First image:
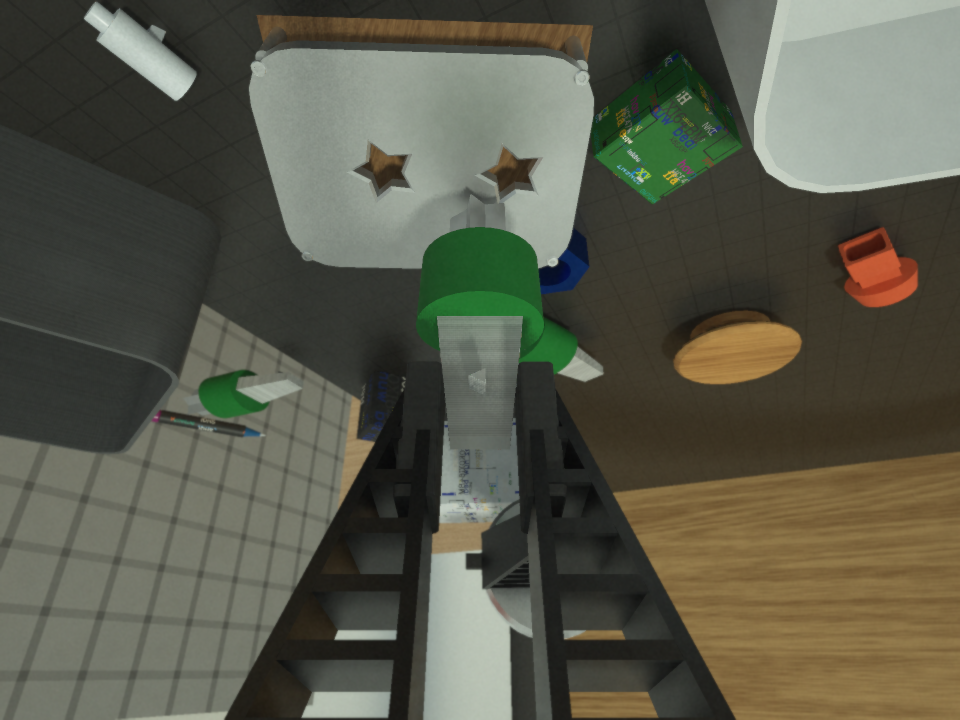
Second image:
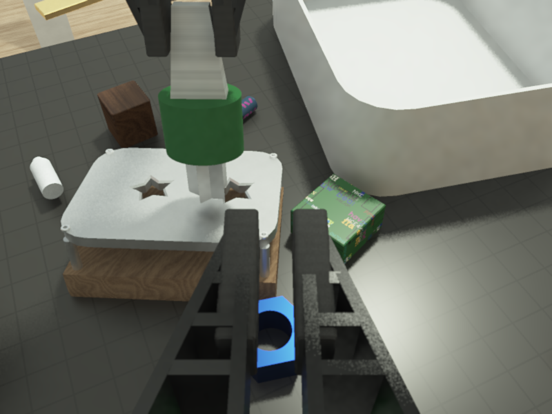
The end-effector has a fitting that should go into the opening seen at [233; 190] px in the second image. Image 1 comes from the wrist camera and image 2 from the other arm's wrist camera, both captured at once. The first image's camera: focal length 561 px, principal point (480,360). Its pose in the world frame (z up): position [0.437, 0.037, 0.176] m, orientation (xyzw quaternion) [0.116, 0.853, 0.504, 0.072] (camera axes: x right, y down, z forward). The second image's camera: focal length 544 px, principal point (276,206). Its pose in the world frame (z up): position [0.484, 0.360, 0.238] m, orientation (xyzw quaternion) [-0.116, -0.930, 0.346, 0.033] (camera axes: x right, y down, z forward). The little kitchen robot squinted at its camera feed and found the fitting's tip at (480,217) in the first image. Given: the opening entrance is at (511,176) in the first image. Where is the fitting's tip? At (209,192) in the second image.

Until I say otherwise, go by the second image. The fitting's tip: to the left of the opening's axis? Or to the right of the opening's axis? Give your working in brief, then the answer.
Tip at (209,192), opening at (233,190)
Gap along the axis ≈ 6.8 mm
Pushed straight in, it lands at (210,203)
Its miss has a component of 24.2 px left
Scale that way ≈ 1.98 px/mm
Offset = 24.2 / 1.98 = 12.2 mm
=> left
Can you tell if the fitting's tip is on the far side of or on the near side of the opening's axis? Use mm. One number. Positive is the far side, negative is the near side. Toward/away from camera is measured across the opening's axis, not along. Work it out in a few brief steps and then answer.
The second image: tip at (209,192), opening at (233,190)
The first image: tip at (480,217), opening at (511,176)
Let g be the gap along the axis, d the offset away from the second image's camera, and s the offset to the right in the second image
s ≈ -12.2 mm
In the second image it looks -0.2 mm out along the axis: 0.81 g + 0.58 d + 0.02 s = -0.2
In the first image it looks 12.4 mm out along the axis: 0.52 g - 0.85 d - 0.05 s = 12.4
Solving: g = 6.9 mm, d = -9.6 mm
=> -9.6
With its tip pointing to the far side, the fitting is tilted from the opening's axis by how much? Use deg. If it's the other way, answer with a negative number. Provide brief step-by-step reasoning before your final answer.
If it were straight, the fitting would be seen about 54° from end-on
It's seen about 54° from end-on
Its back end leans 54 - 54 = 0°
=> 0
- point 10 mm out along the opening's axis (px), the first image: (512,193)
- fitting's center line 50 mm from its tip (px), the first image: (480,321)
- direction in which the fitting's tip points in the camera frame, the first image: [0.00, -0.76, 0.65]
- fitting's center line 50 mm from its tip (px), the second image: (200,99)
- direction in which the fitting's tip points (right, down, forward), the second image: [0.01, 0.79, 0.61]
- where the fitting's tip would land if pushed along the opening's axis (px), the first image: (480,205)
